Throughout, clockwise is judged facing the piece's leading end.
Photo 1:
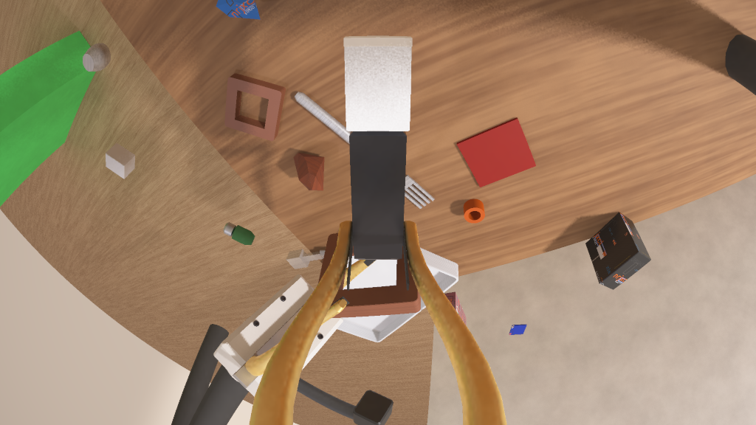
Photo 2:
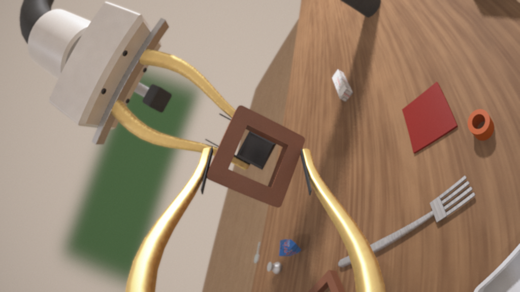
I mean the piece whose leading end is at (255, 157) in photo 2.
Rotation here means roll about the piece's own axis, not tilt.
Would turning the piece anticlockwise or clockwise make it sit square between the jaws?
Clockwise
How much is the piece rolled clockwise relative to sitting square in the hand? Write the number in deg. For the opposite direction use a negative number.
-22
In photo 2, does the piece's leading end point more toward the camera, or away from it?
Away
